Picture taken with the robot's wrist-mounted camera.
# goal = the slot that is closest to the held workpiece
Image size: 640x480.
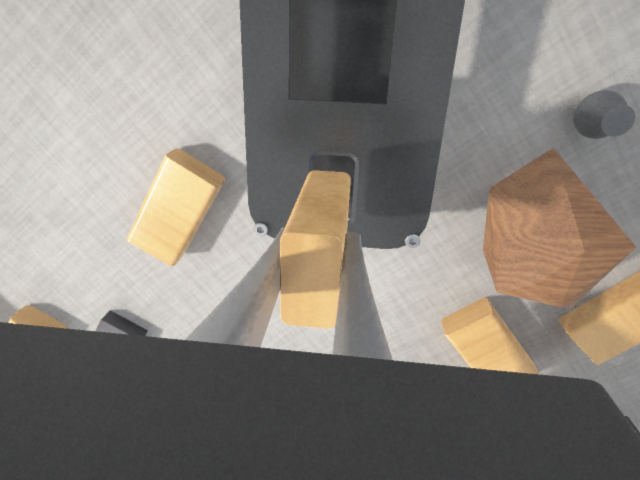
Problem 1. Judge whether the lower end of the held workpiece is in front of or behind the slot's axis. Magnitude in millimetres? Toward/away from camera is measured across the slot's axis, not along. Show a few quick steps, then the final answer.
Tip at [327, 207], slot at [332, 191]
Gap along the axis ≈ 19.1 mm
Pushed straight in, it lands at [331, 190]
Its miss has a component of 0.0 px toward the viewer
Scale that way ≈ 2.29 px/mm
Offset = 0.0 / 2.29 = 0.0 mm
Final answer: 0.0 mm
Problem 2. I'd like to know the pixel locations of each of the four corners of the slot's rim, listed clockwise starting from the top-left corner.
[313, 155], [355, 157], [350, 224], [311, 222]
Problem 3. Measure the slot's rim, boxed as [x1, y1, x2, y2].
[311, 155, 355, 224]
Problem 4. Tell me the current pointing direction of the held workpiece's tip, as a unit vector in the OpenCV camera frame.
[0.10, -0.43, 0.90]
